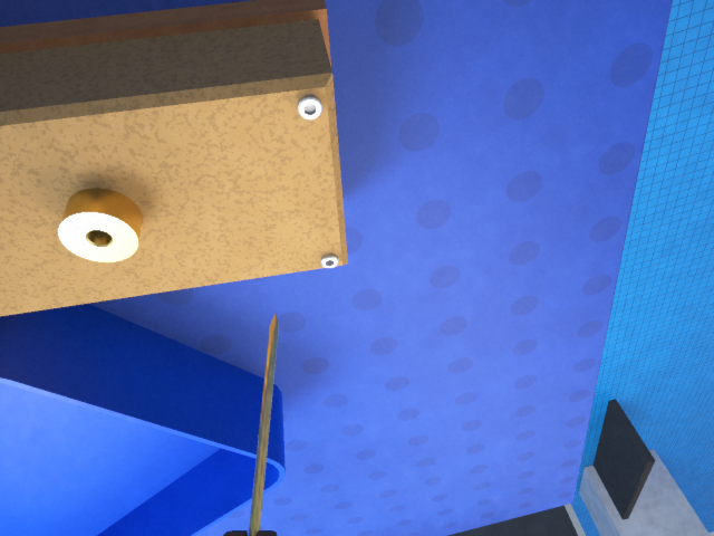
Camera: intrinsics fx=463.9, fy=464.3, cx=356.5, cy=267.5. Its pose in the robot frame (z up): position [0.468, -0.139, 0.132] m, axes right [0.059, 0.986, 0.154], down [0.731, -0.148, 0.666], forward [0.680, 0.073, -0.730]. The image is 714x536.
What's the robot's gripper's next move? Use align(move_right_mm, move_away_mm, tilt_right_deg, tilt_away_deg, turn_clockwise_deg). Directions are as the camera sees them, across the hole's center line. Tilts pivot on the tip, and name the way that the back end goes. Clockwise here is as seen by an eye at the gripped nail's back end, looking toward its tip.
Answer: align(-40.6, -8.9, 6, -12, 0)

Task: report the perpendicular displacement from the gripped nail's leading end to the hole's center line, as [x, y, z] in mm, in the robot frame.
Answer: [-22.0, -35.1, 3.0]

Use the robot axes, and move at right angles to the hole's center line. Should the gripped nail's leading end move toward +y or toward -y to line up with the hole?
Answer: -y

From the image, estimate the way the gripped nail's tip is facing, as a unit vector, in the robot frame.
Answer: [-0.28, 0.16, -0.95]

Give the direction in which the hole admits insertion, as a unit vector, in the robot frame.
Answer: [-0.13, 0.00, -0.99]
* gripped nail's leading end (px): [275, 313]
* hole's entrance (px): [99, 238]
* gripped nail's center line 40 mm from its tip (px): [258, 489]
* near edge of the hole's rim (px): [98, 231]
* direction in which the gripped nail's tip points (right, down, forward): [0.00, -0.86, 0.51]
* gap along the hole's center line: 12.0 mm
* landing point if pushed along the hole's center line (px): [273, 276]
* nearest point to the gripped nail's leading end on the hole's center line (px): [88, 280]
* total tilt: 13°
